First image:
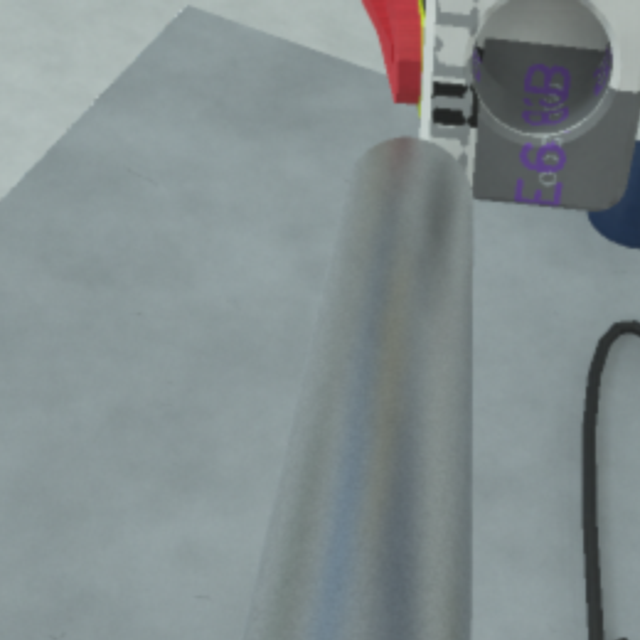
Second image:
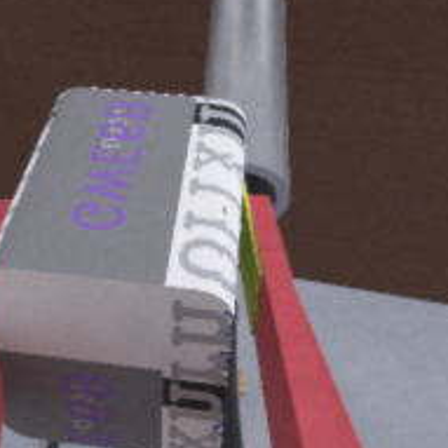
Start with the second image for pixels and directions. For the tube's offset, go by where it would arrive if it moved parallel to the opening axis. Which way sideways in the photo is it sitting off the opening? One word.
right
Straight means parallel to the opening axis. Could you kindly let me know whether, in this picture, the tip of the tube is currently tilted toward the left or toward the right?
The tip is tilted toward the right.
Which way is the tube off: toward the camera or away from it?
Away from the camera, 17 mm.
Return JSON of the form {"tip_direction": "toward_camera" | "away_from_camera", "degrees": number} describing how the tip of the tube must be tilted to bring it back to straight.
{"tip_direction": "toward_camera", "degrees": 7}
